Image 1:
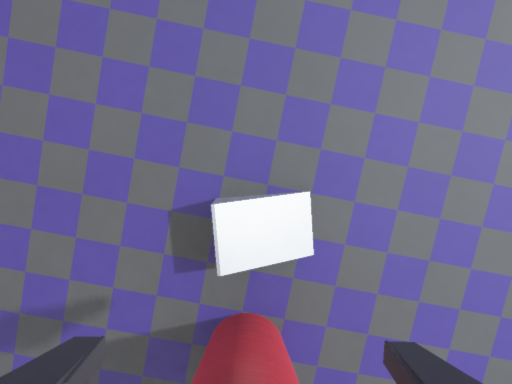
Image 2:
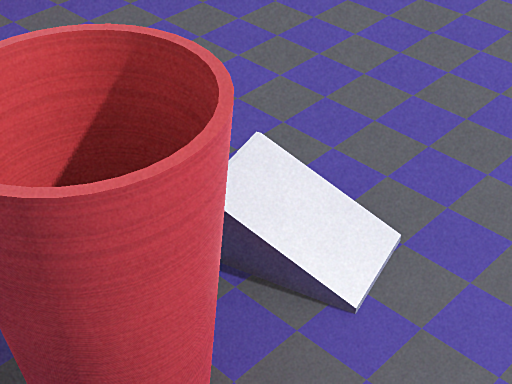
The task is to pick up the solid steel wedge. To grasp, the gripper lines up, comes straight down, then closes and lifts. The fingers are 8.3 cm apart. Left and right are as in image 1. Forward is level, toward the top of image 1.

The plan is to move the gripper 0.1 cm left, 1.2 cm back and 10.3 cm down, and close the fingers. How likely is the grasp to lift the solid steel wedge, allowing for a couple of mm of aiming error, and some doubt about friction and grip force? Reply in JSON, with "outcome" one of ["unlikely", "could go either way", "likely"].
{"outcome": "unlikely"}

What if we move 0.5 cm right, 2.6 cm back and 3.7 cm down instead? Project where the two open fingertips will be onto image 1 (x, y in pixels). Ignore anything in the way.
[160, 355] and [359, 358]
